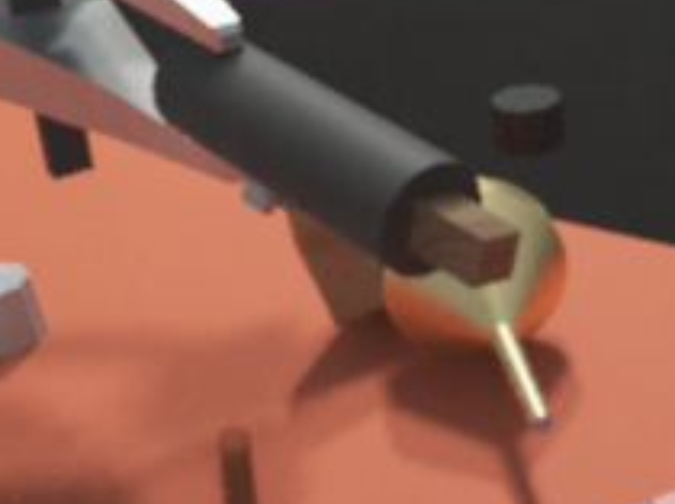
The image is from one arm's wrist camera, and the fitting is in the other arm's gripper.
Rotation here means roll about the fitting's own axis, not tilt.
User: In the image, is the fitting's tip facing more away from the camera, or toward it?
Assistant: toward

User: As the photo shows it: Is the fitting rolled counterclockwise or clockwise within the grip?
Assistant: clockwise
